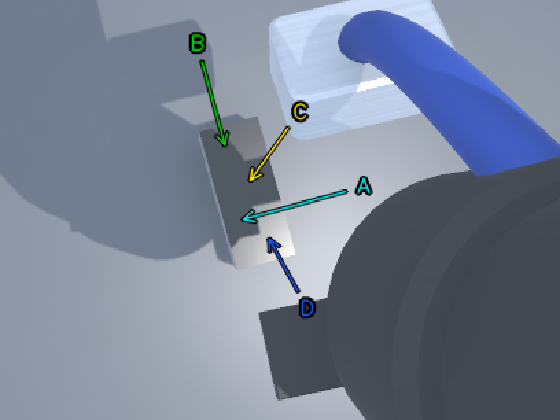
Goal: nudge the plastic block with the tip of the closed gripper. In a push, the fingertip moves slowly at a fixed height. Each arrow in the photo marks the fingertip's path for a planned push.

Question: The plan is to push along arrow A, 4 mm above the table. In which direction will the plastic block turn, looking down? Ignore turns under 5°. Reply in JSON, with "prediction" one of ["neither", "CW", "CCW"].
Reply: {"prediction": "CW"}
